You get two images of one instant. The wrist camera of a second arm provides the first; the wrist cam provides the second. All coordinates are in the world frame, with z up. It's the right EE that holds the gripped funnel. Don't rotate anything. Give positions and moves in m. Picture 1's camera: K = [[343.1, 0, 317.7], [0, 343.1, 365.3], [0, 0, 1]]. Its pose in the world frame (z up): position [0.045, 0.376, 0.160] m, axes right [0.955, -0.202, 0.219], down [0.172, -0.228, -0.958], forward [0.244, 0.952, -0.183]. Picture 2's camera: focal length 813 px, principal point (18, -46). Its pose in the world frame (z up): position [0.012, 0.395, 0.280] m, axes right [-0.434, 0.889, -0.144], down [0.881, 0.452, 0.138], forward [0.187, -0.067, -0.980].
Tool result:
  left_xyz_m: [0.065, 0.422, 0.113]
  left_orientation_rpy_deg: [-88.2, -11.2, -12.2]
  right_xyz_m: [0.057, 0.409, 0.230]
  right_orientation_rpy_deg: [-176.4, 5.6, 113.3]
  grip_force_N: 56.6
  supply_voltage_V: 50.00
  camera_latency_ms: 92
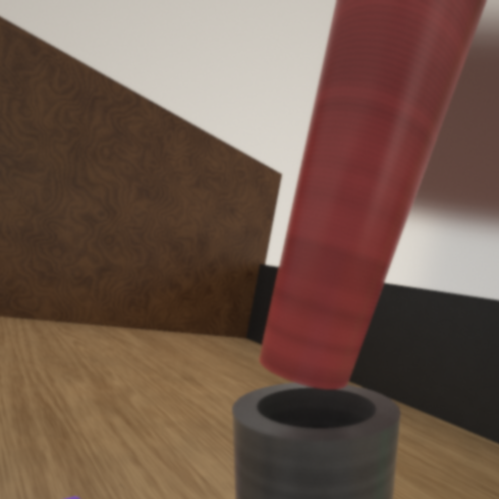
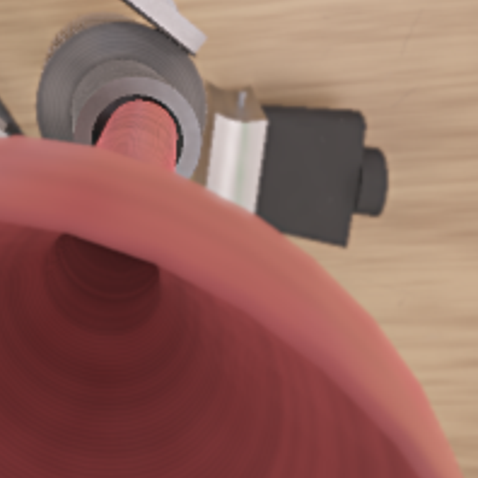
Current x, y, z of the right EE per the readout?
[0.057, 0.409, 0.230]
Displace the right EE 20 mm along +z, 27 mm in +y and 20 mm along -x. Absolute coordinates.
[0.037, 0.436, 0.250]
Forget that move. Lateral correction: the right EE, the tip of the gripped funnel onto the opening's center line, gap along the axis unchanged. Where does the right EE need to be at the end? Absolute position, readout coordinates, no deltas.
[0.059, 0.410, 0.230]
